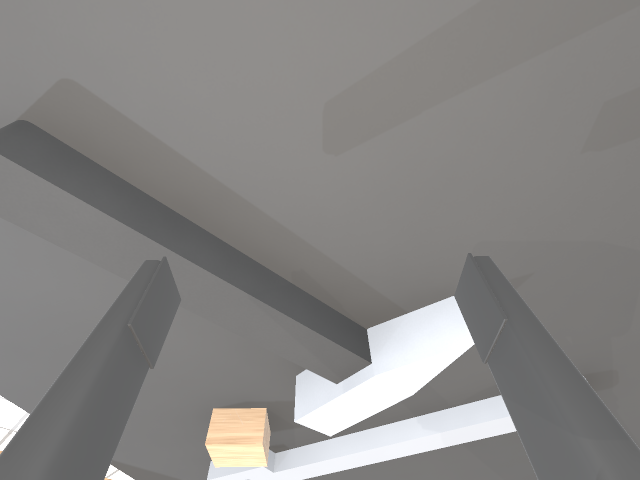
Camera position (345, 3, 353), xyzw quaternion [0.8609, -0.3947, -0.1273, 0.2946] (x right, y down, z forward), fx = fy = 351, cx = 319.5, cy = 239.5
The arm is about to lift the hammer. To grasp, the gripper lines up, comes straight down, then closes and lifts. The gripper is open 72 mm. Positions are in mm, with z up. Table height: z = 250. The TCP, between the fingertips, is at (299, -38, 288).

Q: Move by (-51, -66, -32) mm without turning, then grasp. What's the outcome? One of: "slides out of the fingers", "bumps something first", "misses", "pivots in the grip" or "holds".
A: holds
